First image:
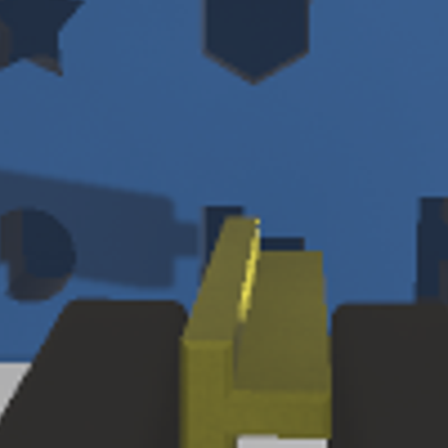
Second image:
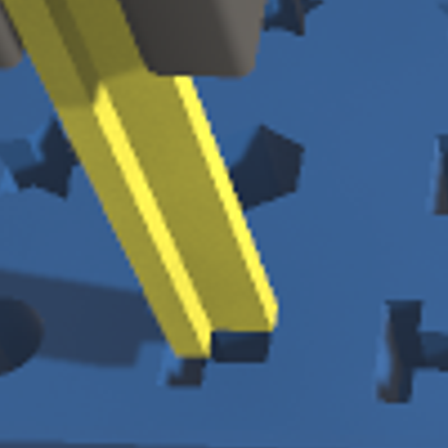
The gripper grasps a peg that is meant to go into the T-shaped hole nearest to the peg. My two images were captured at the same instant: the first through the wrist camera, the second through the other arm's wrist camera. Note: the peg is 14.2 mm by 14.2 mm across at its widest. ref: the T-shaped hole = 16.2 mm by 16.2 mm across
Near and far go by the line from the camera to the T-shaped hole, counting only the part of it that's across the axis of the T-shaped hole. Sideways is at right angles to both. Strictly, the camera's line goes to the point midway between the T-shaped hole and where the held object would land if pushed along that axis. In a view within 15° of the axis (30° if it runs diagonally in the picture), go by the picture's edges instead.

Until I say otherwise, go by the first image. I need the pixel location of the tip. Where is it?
(273, 264)

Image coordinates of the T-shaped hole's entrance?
(251, 258)

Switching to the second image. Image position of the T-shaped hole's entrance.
(217, 344)

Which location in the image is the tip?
(230, 320)

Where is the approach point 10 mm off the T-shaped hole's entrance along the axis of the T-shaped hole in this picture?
(202, 306)

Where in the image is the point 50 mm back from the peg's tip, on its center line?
(134, 95)

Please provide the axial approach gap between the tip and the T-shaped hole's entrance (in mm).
6.2 mm

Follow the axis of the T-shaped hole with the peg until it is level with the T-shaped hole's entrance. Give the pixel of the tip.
(239, 344)

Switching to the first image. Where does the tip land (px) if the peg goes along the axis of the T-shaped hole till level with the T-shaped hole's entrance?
(273, 257)

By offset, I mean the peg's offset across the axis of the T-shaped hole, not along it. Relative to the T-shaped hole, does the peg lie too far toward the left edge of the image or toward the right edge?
It lies too far toward the right edge.

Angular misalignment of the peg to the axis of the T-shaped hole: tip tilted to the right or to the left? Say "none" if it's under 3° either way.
none
